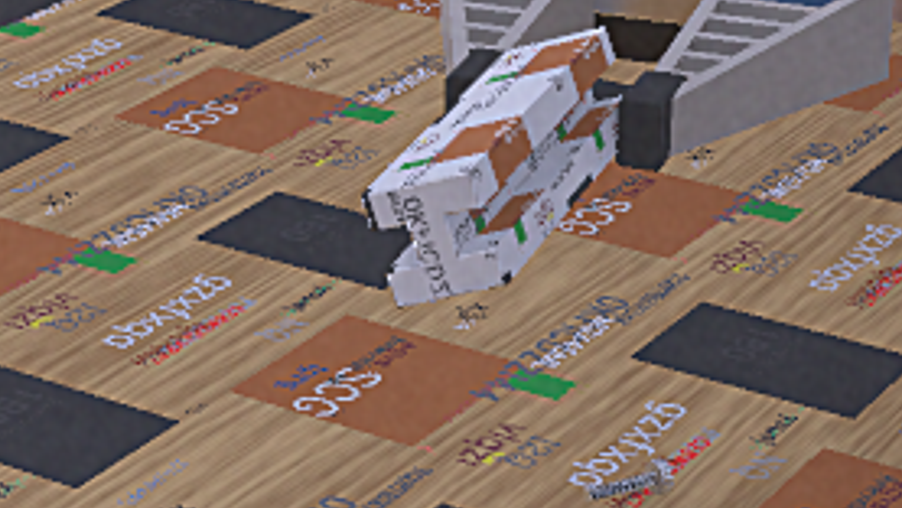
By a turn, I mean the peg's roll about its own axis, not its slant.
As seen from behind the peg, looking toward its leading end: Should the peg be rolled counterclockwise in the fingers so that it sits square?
yes
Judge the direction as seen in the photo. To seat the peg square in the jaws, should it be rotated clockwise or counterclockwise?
clockwise
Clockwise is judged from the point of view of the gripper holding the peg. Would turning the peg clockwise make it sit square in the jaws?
no
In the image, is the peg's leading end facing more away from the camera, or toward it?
toward
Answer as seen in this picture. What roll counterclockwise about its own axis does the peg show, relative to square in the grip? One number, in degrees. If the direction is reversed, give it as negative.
20.9
